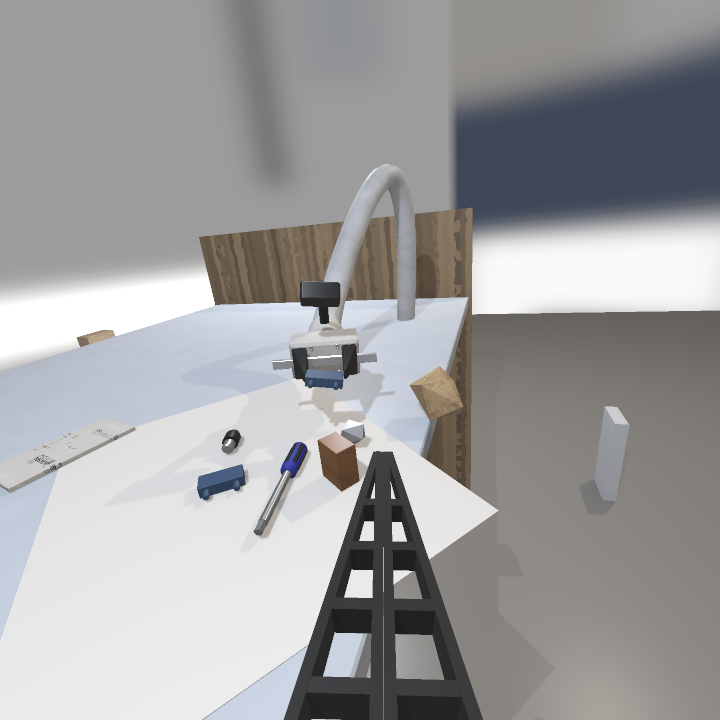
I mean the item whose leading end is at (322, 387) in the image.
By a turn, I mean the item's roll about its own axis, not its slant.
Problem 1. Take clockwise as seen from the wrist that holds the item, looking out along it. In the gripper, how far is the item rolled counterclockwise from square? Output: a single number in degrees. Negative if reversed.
+7.4

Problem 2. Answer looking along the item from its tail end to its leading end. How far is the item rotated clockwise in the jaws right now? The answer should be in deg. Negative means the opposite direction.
-7.4
